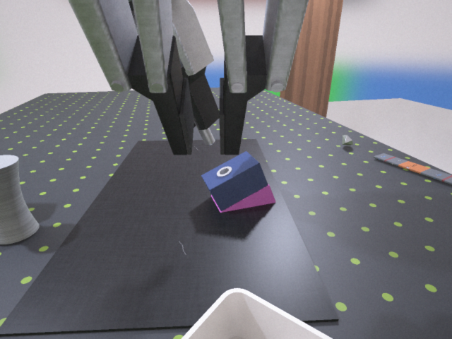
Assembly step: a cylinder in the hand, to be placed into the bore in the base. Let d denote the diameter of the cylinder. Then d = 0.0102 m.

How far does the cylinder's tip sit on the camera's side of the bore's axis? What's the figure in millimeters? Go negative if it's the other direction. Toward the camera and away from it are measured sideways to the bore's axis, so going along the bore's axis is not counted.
7
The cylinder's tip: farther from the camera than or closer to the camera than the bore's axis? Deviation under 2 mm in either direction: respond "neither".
closer
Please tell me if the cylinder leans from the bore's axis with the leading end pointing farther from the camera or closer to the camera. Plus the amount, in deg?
Can't tell exactly from this view: somewhere between 4 degrees closer and 24 degrees farther. I'd look again from closer, or from another side.
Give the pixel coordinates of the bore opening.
(224, 171)
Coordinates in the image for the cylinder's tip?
(210, 143)
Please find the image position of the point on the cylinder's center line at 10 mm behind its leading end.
(206, 134)
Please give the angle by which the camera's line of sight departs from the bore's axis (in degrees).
61
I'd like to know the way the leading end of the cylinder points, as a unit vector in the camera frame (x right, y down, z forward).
[0.37, 0.79, 0.49]
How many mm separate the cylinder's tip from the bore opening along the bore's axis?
39 mm
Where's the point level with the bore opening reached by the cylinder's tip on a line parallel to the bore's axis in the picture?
(225, 174)
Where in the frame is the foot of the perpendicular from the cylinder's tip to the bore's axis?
(209, 140)
